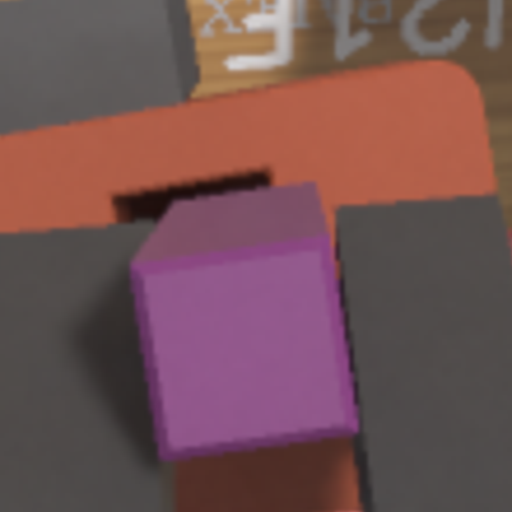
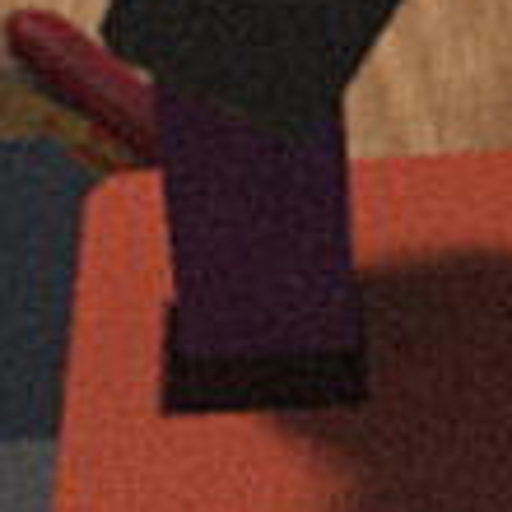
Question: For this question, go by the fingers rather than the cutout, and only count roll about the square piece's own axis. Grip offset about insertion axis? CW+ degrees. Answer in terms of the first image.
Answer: -4.1°

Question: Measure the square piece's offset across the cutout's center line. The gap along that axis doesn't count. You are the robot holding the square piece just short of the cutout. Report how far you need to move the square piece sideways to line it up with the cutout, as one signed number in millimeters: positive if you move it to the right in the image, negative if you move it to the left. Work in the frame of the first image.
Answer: -4.7 mm

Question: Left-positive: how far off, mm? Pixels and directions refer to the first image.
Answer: -4.7 mm
